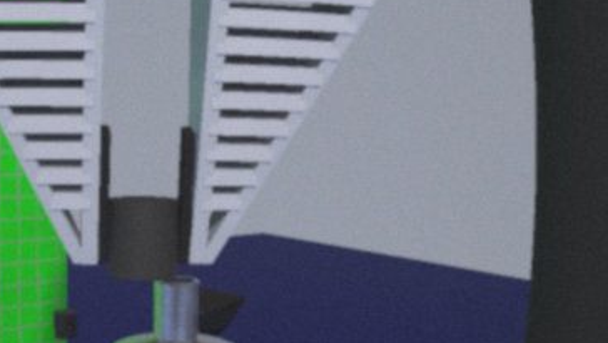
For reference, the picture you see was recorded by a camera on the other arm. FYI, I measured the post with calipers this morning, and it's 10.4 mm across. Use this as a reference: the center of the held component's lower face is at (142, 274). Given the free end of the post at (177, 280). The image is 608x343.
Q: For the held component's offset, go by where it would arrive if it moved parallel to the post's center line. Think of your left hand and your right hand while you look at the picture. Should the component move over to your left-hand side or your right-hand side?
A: It should move over to the right-hand side.
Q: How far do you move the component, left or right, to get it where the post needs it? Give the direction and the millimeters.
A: 8 mm right
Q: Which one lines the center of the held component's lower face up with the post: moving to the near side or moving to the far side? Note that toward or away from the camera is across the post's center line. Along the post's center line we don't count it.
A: far side
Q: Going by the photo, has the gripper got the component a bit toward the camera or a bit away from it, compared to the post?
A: A bit toward the camera, 8 mm.
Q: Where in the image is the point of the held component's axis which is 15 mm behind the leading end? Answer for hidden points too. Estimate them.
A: (143, 207)
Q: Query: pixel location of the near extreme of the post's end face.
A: (177, 284)
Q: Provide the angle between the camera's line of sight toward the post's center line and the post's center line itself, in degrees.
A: 79°
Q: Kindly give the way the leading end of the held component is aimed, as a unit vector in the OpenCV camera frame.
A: [-0.02, 0.99, 0.15]
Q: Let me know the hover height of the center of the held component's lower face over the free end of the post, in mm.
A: 3 mm
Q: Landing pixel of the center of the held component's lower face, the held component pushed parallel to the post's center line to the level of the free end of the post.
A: (142, 286)
